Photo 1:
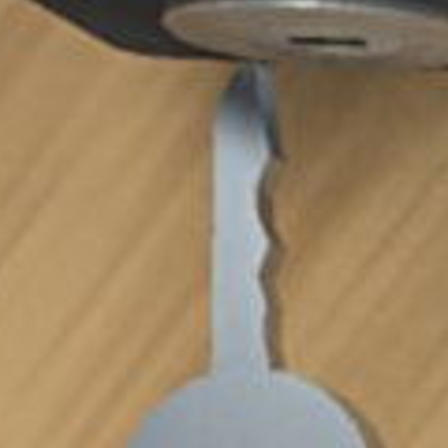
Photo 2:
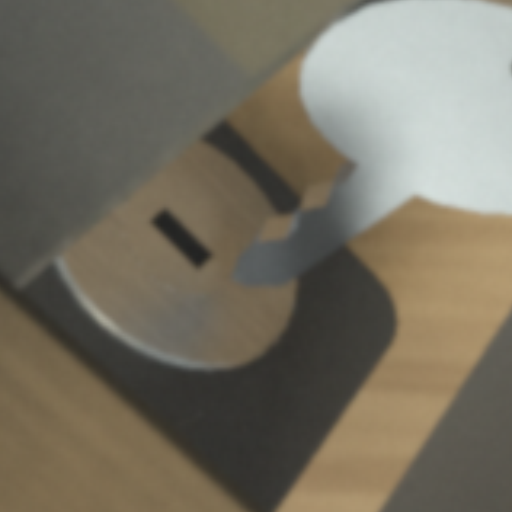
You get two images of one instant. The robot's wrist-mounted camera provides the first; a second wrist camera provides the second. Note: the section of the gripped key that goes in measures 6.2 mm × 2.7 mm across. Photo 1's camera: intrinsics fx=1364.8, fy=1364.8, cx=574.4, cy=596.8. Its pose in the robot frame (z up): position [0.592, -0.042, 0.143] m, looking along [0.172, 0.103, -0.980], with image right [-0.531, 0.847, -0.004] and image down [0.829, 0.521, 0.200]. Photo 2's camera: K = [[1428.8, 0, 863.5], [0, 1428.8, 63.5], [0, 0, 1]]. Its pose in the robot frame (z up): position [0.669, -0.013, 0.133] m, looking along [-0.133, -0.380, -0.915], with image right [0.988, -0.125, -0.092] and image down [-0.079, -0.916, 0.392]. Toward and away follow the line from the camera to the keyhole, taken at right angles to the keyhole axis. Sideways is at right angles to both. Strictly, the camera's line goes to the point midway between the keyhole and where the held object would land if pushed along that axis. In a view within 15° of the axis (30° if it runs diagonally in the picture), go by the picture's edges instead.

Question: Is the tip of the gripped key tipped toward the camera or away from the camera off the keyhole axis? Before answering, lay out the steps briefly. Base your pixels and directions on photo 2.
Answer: If it were straight, the gripped key would be seen about 49° from end-on
It's seen about 34° from end-on
Its rear end leans 49 - 34 = 15° toward the camera, so its tip points away from the camera
Answer: Away

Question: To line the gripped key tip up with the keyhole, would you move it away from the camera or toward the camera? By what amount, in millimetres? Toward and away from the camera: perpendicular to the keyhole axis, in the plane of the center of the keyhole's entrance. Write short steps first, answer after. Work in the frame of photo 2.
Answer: Photo 2: tip at (243, 271), keyhole at (181, 238)
Photo 1: tip at (256, 71), keyhole at (327, 41)
Let g be the gap along the axis, d the offset away from photo 2's camera, and s the offset downward in photo 2
s ≈ 6.0 mm
In photo 2 it looks 2.2 mm out along the axis: 0.74 g + 0.67 d - 0.02 s = 2.2
In photo 1 it looks 2.9 mm out along the axis: 0.98 g + 0.17 d + 0.01 s = 2.9
Solving: g = 2.8 mm, d = 0.3 mm
Answer: Toward, 0.3 mm

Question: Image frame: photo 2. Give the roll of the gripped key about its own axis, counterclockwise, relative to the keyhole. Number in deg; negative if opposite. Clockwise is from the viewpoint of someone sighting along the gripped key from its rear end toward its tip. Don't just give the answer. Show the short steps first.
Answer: Across its tip, its midline runs from (234, 267) to (252, 275)
Matched to the keyhole, that would run from (236, 264) to (250, 278)
So it's rolled about 22° counterclockwise
Answer: 22
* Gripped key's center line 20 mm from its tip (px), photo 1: (252, 303)
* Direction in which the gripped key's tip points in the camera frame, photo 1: [0.00, -1.00, 0.05]
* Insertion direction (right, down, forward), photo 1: [0.04, -0.98, -0.20]
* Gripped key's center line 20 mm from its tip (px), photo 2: (353, 191)
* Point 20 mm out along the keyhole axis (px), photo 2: (321, 133)
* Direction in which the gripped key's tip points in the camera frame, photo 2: [-0.72, 0.44, 0.53]
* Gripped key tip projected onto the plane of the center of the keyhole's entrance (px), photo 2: (224, 285)
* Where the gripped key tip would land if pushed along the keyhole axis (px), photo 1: (256, 37)
